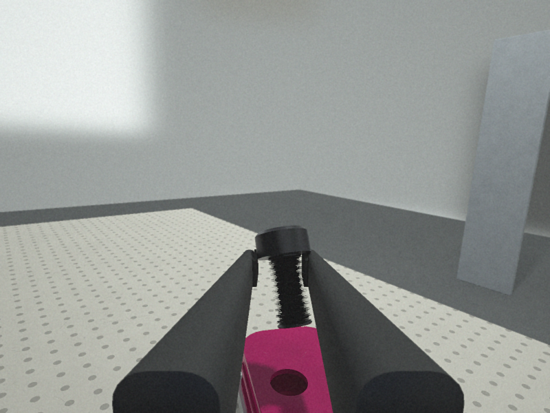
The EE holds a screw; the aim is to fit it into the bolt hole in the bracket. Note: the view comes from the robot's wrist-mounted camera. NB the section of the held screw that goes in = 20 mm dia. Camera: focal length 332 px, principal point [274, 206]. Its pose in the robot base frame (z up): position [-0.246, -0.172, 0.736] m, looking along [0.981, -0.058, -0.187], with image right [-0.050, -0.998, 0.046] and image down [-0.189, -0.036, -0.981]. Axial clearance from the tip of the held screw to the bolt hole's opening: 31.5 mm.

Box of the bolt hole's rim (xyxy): [270, 369, 308, 395]

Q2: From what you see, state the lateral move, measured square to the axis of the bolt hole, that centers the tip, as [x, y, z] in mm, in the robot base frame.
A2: [-4.0, 1.9, 0.0]

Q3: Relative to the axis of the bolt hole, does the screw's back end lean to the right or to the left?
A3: Left

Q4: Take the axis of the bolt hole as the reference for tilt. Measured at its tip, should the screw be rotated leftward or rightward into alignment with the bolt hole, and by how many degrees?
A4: Leftward, 13°
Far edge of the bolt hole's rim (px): [289, 369]

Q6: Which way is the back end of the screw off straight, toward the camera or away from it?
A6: Away from the camera, by 24°.

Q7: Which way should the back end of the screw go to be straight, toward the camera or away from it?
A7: Toward the camera, by 24°.
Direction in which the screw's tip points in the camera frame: [0.14, 0.96, -0.24]
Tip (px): [294, 325]
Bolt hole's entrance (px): [288, 381]

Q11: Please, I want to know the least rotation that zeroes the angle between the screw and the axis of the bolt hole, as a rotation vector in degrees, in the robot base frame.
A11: [10, -25, 0]
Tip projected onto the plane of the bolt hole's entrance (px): [291, 376]
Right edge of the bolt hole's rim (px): [308, 383]
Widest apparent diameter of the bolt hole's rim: 38 px
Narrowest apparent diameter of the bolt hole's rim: 27 px

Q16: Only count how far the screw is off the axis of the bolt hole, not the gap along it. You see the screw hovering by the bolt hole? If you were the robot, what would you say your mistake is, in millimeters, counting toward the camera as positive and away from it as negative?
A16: -4 mm

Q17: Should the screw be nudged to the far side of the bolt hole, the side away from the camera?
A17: No

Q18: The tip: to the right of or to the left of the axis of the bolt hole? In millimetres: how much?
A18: Right, 1 mm

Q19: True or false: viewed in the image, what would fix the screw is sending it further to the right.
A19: False
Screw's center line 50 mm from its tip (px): [281, 235]
